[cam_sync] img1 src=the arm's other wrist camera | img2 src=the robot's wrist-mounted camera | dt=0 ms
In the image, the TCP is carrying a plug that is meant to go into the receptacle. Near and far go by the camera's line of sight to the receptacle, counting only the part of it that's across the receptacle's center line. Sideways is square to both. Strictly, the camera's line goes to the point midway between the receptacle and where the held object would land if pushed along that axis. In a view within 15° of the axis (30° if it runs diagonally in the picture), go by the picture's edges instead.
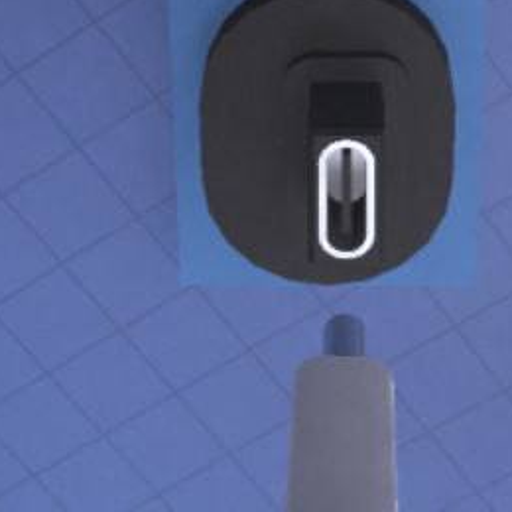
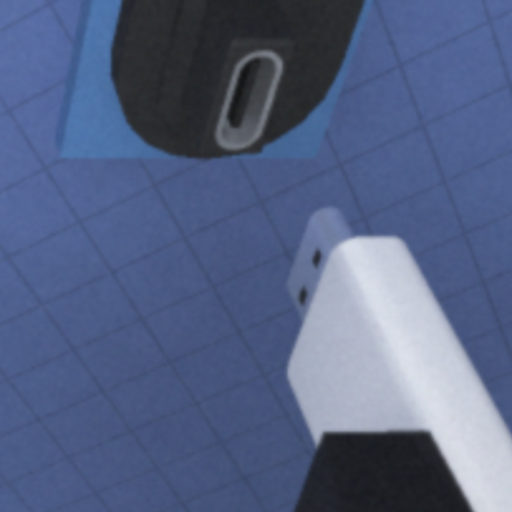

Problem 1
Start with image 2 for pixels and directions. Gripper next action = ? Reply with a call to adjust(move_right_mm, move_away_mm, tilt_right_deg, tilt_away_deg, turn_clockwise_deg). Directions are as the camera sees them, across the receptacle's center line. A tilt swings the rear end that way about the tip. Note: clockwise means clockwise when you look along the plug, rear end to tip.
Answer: adjust(-0.1, -0.2, -2, 1, 0)
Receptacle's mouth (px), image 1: [346, 200]
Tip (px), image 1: [344, 368]
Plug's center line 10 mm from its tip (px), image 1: [342, 495]
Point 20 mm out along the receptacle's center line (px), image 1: [347, 377]
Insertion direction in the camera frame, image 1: [0.01, -0.33, 0.94]
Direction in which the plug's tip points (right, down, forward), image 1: [0.02, -0.36, 0.93]
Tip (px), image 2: [313, 249]
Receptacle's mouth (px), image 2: [248, 101]
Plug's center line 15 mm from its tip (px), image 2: [378, 384]
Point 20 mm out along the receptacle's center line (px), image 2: [313, 253]
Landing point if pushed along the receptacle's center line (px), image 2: [249, 102]
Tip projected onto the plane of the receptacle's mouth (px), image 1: [344, 198]
